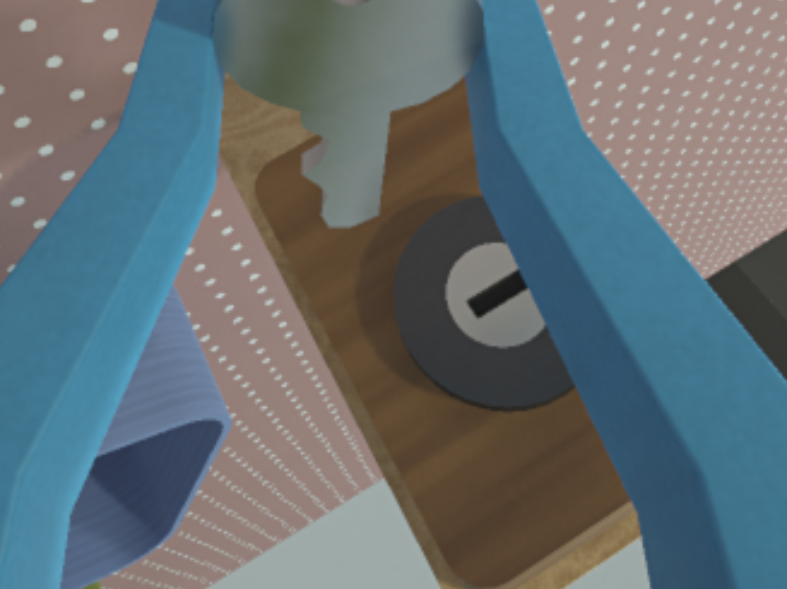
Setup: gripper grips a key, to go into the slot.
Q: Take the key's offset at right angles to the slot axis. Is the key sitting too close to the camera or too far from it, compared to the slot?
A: Too far
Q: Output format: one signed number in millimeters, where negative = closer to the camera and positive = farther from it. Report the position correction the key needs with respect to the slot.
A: -3.6
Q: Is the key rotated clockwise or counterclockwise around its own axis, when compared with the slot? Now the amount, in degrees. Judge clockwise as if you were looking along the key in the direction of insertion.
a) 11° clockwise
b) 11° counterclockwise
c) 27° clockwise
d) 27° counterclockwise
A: c
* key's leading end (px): [339, 216]
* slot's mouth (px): [499, 293]
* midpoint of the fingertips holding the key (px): [345, 8]
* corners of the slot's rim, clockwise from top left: [465, 300], [520, 267], [532, 285], [477, 319]
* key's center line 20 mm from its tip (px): [343, 126]
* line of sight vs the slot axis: 18°
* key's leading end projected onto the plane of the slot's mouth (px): [372, 294]
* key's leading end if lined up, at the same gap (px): [494, 212]
